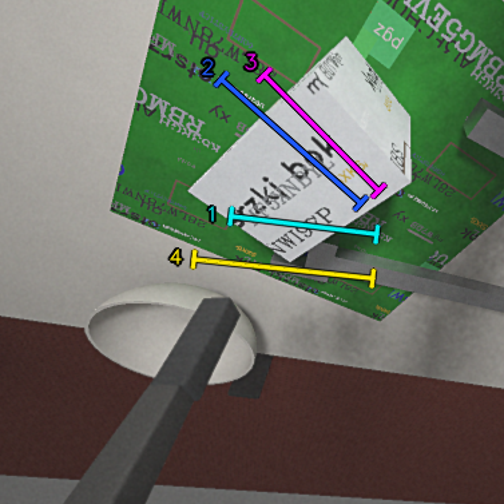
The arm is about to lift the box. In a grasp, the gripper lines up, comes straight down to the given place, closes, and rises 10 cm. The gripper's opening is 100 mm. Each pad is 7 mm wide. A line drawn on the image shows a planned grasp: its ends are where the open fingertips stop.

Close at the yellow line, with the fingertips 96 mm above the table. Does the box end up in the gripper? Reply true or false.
false
